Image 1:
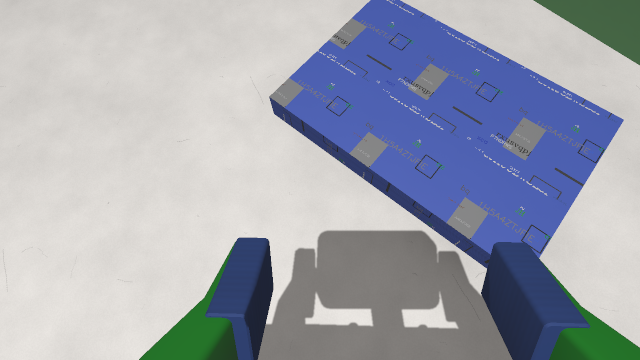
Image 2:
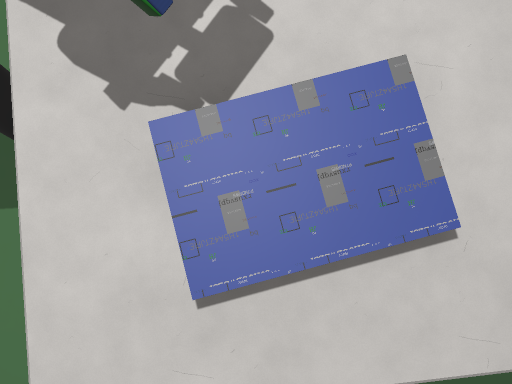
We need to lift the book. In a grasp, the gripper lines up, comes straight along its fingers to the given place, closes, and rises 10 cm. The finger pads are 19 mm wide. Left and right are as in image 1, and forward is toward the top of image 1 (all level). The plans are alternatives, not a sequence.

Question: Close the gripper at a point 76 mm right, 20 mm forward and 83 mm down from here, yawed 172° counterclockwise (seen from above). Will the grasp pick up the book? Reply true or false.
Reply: false

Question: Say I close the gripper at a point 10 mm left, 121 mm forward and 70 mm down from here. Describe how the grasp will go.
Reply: The fingers miss it, and close on air.

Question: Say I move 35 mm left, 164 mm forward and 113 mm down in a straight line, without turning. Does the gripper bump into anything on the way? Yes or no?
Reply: Yes

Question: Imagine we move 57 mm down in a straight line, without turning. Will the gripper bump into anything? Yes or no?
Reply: No

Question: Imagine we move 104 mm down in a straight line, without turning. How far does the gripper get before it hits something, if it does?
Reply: About 96 mm

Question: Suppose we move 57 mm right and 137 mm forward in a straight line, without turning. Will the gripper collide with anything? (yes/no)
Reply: no

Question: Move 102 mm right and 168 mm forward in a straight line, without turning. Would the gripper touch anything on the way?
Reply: No.
